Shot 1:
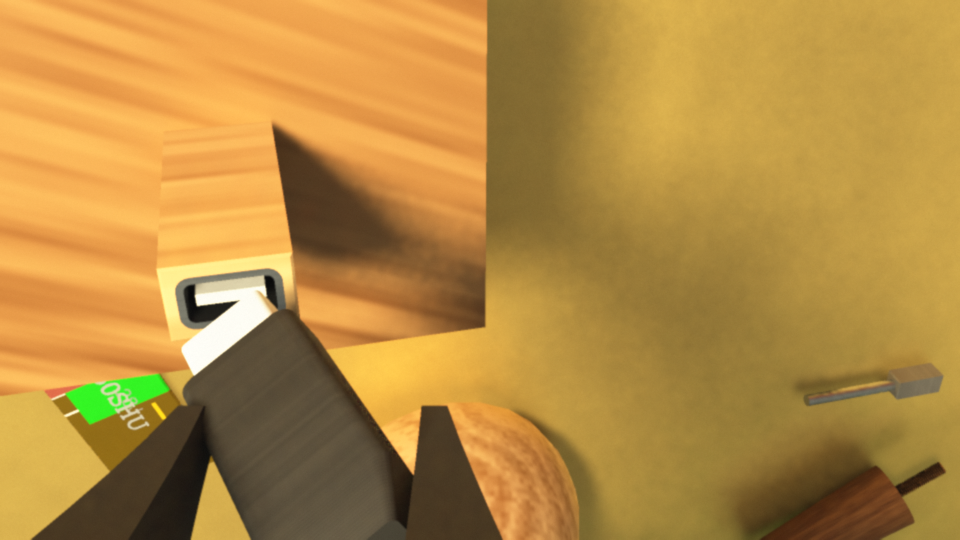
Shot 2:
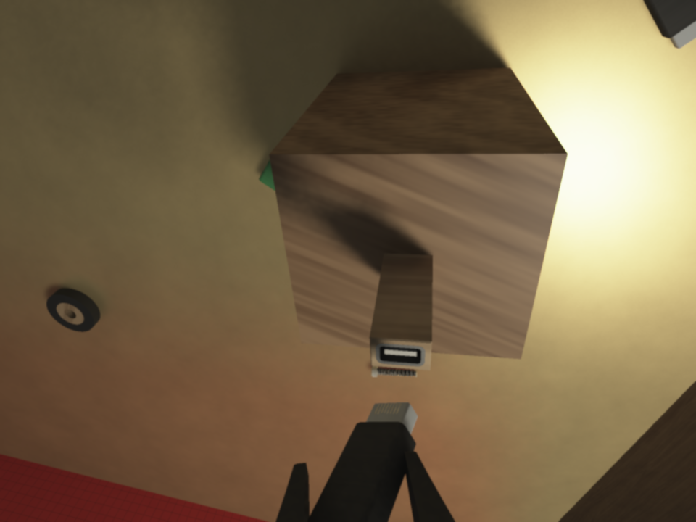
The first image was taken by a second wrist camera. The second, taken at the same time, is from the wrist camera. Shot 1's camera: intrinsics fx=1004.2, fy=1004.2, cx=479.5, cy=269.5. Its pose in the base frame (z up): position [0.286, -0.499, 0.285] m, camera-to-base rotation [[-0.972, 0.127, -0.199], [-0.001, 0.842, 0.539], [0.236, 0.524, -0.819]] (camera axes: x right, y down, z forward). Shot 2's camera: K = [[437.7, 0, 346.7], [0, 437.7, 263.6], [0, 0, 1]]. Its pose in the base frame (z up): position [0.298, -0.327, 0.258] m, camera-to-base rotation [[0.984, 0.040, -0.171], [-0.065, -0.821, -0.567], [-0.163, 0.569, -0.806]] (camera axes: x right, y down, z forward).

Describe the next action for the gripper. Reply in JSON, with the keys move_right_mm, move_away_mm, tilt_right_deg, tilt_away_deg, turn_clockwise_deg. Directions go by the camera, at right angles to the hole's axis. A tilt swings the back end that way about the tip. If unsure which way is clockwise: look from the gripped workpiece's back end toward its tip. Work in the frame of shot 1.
{"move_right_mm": 0.2, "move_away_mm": 5.3, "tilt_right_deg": -15, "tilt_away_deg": 1, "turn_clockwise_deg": 28}
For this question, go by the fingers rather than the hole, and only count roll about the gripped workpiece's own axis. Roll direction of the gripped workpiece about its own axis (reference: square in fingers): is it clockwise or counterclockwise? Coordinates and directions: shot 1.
counterclockwise
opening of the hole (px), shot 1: (231, 299)
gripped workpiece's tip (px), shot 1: (231, 330)
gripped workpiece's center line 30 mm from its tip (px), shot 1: (324, 489)
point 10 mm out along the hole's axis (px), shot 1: (234, 342)
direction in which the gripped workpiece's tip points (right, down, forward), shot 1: [-0.49, -0.48, 0.73]
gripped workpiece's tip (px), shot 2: (395, 409)
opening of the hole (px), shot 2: (400, 355)
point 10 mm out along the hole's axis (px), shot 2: (397, 382)
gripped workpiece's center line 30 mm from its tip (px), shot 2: (349, 516)
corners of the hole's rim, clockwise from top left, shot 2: (379, 345), (421, 348), (420, 364), (379, 360)
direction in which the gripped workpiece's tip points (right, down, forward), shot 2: [0.42, -0.53, 0.74]
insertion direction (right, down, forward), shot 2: [0.16, -0.57, 0.81]
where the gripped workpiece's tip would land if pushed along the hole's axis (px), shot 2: (399, 367)
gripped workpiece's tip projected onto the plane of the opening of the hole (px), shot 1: (227, 266)
